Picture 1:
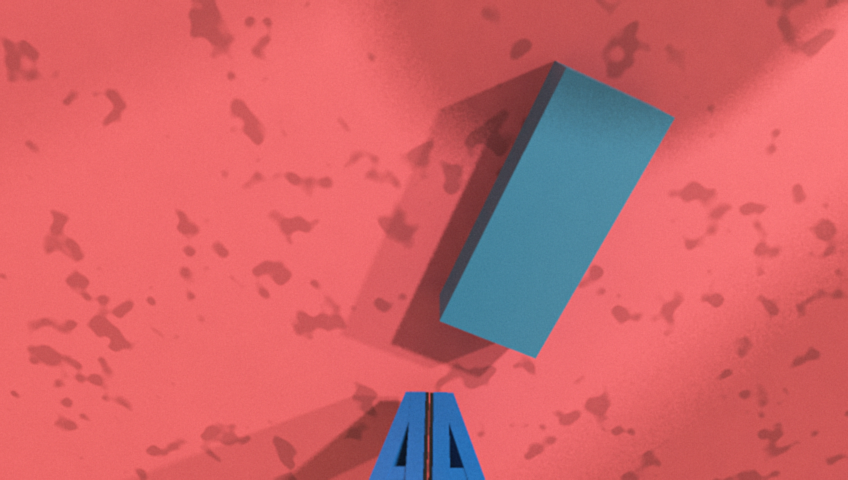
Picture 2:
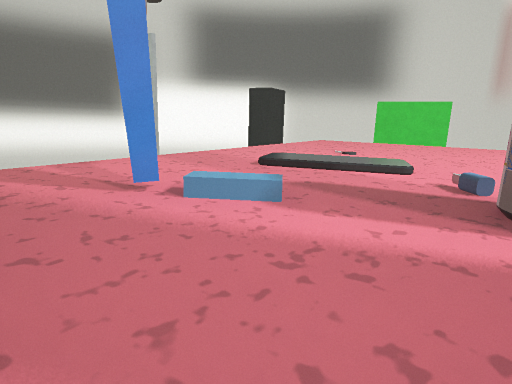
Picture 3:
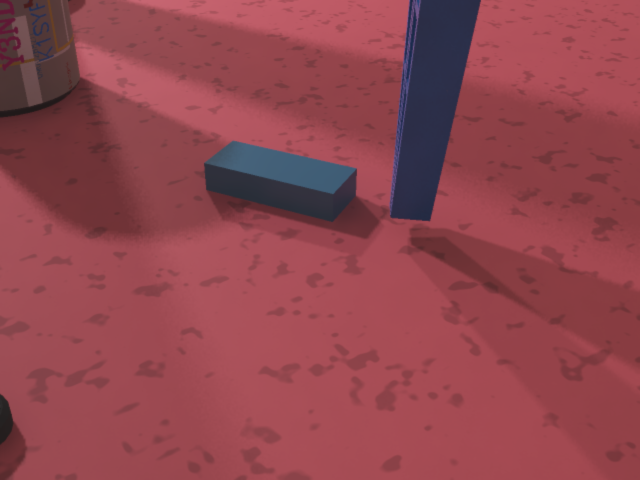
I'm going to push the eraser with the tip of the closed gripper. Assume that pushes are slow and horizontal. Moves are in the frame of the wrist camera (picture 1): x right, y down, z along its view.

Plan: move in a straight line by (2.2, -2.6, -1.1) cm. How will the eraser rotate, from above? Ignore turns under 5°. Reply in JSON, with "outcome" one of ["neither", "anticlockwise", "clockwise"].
{"outcome": "anticlockwise"}
